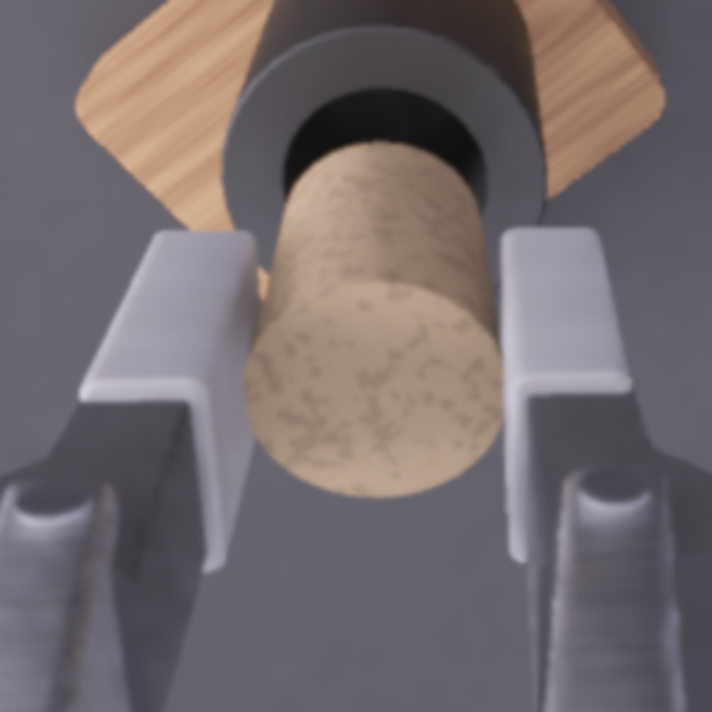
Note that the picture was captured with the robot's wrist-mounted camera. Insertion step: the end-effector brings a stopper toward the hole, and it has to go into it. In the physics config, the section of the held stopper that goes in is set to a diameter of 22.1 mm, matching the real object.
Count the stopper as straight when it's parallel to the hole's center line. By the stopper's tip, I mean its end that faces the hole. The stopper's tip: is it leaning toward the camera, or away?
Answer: toward
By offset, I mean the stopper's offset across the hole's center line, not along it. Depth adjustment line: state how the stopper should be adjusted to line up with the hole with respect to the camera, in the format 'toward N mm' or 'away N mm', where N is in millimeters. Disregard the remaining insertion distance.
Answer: toward 2 mm
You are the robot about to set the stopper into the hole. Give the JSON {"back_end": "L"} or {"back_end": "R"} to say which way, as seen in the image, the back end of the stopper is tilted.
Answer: {"back_end": "R"}
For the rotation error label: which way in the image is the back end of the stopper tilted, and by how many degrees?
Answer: Right, 2°
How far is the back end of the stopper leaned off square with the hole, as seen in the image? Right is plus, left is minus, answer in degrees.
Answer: 2°
